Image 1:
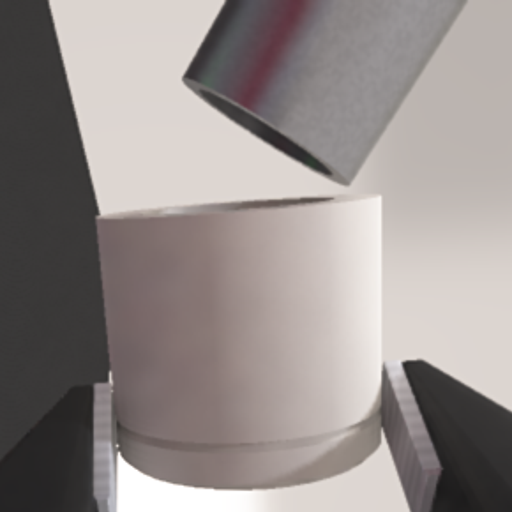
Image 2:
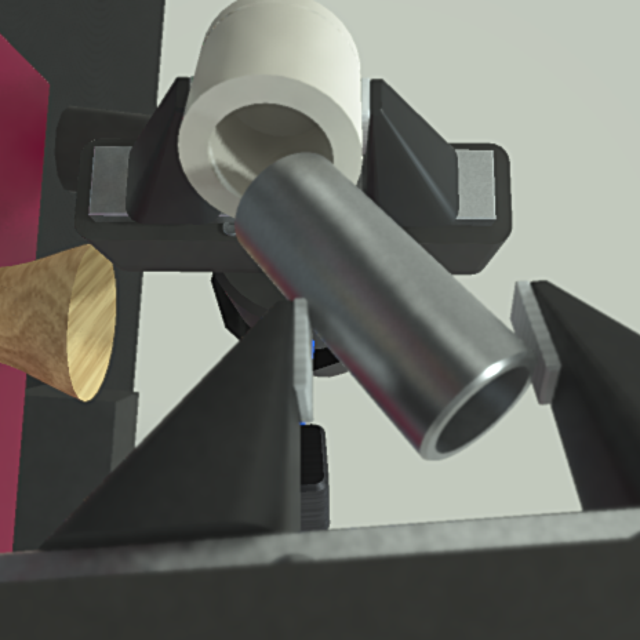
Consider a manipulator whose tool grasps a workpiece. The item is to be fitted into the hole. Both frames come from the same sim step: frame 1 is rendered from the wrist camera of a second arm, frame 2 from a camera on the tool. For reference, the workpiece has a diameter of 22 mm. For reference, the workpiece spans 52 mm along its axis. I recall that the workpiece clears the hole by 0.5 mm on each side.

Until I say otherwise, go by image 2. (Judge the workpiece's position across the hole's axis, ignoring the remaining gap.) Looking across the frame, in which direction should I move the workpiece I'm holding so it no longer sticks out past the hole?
To the left.

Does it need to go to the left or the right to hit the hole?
left

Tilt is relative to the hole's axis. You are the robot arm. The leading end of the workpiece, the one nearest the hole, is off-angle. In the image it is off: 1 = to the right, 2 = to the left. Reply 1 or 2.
2

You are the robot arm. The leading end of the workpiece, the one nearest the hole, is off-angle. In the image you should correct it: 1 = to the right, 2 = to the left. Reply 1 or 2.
1

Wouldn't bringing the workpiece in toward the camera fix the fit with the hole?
Yes

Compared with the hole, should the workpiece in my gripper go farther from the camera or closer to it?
It should go closer to the camera.

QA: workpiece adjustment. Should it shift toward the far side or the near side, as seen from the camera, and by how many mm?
Near side, 4.1 mm
